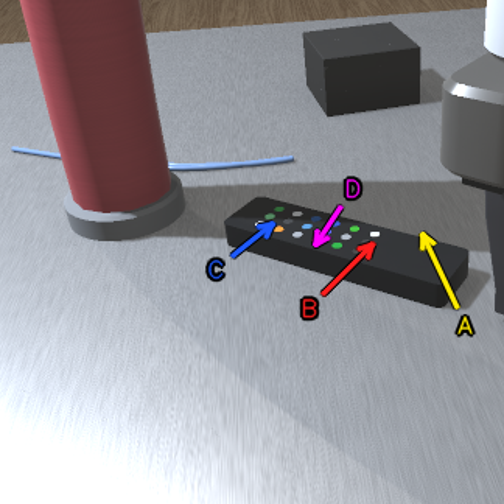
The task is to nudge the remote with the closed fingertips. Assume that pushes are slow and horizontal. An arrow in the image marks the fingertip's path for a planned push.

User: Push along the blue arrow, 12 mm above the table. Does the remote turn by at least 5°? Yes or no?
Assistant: Yes
